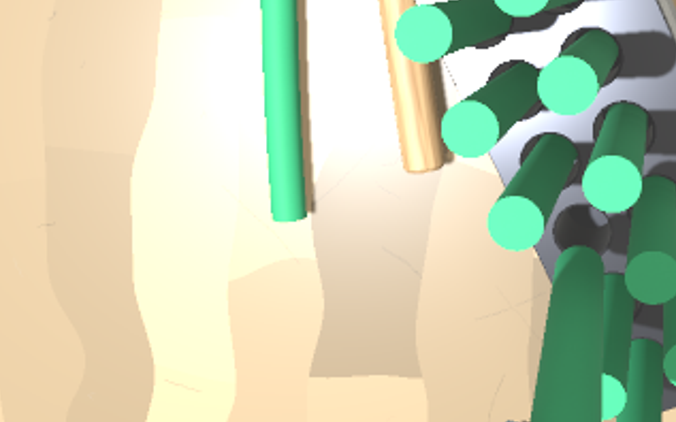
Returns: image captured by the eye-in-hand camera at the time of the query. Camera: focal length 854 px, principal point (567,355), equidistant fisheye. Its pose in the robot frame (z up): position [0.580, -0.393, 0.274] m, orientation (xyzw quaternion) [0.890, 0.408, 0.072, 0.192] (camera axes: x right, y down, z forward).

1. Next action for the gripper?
Tilt the grasped round peg's back end 4° left, pivoting on its tip. Shift the grasped round peg 1.8 mm left and 1.3 mm farther from the camera. Then push it straight in.
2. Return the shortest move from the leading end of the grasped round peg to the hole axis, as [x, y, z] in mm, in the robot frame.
[-0.7, -2.1, -0.2]
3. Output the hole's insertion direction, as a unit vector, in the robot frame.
[0.02, 0.08, -1.00]
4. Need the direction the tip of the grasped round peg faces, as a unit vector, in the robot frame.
[-0.03, 0.05, -1.00]
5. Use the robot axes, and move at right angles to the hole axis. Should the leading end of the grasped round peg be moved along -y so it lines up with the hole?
Yes
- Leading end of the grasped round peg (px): (579,269)
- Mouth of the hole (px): (583,232)
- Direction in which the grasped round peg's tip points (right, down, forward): [0.04, -0.45, 0.89]
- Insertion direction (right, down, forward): [0.10, -0.43, 0.90]
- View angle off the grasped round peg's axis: 21°
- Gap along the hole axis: 33.0 mm
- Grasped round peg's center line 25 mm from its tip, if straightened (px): (569,307)
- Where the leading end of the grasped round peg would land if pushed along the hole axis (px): (590,229)
